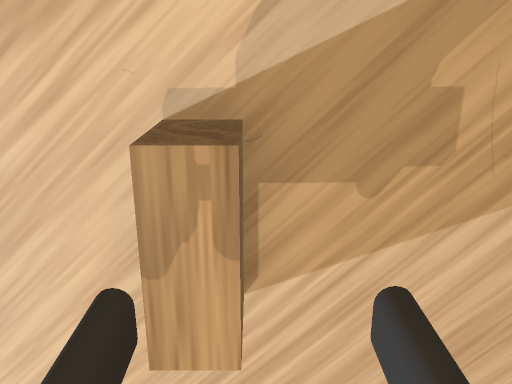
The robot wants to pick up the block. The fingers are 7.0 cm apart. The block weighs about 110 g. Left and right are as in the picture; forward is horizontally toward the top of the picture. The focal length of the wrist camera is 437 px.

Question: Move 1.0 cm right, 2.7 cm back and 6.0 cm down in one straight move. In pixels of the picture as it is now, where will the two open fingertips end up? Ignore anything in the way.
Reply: [197, 293] and [353, 292]

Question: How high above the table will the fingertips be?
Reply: 2.8 cm

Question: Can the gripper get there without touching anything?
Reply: No
